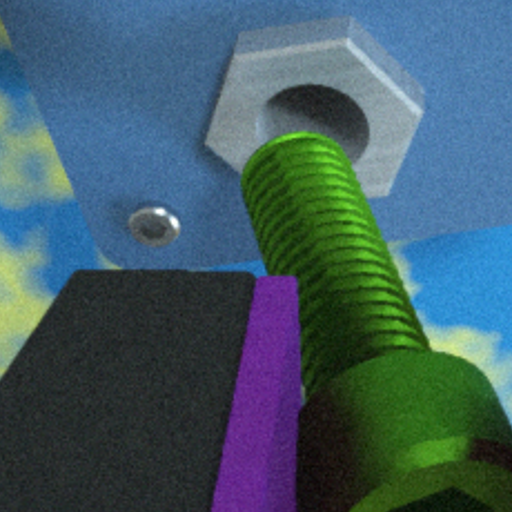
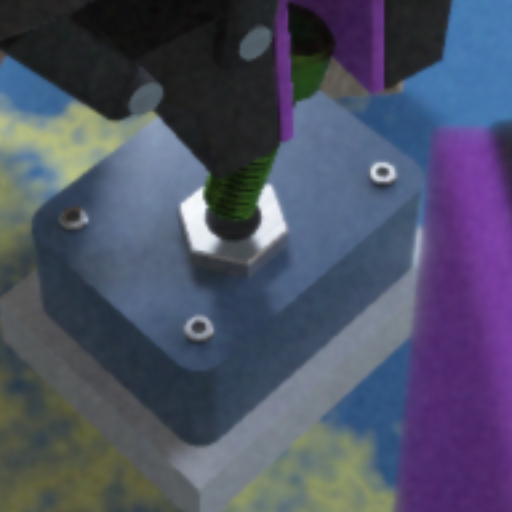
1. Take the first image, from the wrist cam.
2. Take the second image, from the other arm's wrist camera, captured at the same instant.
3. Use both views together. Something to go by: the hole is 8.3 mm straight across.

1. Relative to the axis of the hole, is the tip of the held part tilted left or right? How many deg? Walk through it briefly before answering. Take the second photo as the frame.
Tip at [228, 201]
30 mm back along its center line: [287, 39]
If it were straight, that would be at [229, 60]
The difference has a component of 58.6 px right
At about 7.75 px/mm, that's 58.6 / 7.75 = 7.6 mm
Its rear end leans asin(7.6 / 30) = 15° that way, so its tip points left
=> Left, 15 deg
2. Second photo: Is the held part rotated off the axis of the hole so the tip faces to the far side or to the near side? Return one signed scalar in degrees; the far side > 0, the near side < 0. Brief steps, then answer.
Tip at [228, 201]
30 mm back along its center line: [287, 39]
If it were straight, that would be at [229, 60]
The difference has a component of 28.3 px to the far side
At about 5.87 px/mm, that's 28.3 / 5.87 = 4.8 mm
Its rear end leans asin(4.8 / 30) = 9° that way, so its tip points to the near side
=> -9
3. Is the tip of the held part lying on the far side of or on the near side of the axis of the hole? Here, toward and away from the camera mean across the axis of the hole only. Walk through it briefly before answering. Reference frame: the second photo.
The second photo: tip at [228, 201], hole at [233, 217]
The first photo: tip at [294, 174], hole at [313, 131]
Let g be the gap along the axis, d the offset away from the second photo's camera, and s the offset to the right in the second photo
s ≈ -0.6 mm
In the second photo it looks 2.1 mm out along the axis: 0.59 g + 0.81 d = 2.1
In the first photo it looks 3.2 mm out along the axis: 0.58 g - 0.73 d + 0.36 s = 3.2
Solving: g = 4.8 mm, d = -0.9 mm
=> Near side
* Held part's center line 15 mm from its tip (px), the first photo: [348, 316]
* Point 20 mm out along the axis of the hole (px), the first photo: [289, 319]
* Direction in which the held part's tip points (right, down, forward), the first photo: [-0.31, -0.56, 0.77]
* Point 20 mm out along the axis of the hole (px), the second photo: [233, 128]
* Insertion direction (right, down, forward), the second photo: [0.01, 0.70, 0.71]
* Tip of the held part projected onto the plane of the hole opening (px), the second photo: [228, 221]
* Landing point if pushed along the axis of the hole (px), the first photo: [300, 135]
